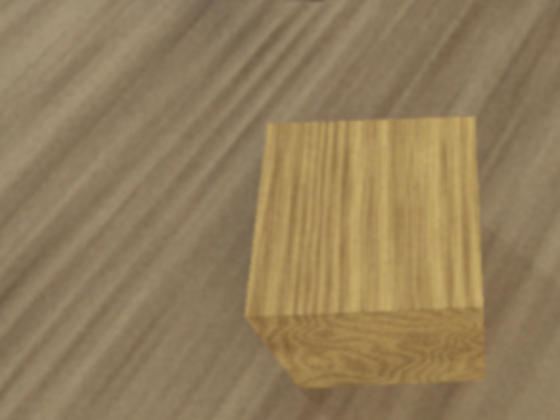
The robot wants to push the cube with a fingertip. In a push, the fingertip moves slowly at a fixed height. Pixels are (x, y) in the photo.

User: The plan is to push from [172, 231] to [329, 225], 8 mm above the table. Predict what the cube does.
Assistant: It slides, and turns clockwise by about 25° (seen from above).
